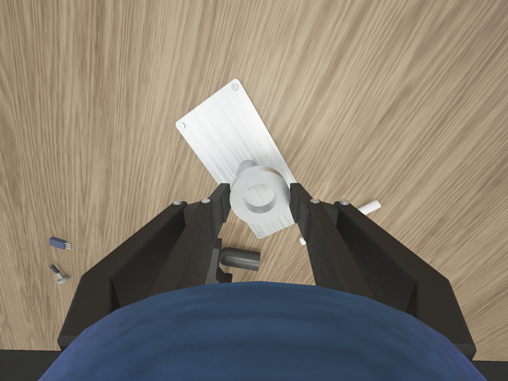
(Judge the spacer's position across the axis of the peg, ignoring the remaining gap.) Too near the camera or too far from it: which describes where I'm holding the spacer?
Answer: Too far from it.

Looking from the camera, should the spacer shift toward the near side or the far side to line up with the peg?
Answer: Near side

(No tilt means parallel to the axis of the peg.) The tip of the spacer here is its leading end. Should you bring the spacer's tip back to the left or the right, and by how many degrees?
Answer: The right, 7°

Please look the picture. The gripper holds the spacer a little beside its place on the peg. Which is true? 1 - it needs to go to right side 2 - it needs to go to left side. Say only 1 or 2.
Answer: 2
